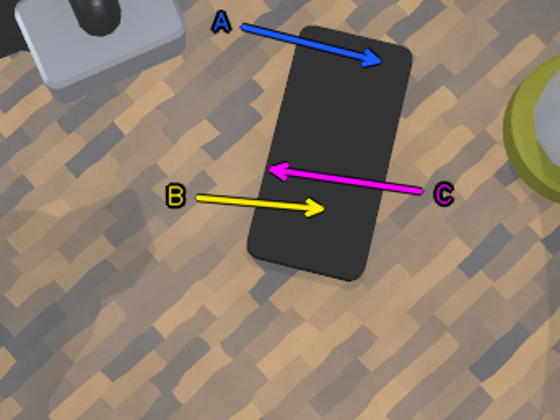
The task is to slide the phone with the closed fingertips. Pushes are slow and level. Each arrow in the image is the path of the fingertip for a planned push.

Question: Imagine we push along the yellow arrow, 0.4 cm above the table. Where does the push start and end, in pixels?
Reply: From (198, 197) to (320, 208)

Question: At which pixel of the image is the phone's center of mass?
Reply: (330, 151)

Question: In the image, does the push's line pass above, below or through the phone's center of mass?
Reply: Below it

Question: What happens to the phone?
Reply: It slides, and turns counterclockwise by about 25° (seen from above).
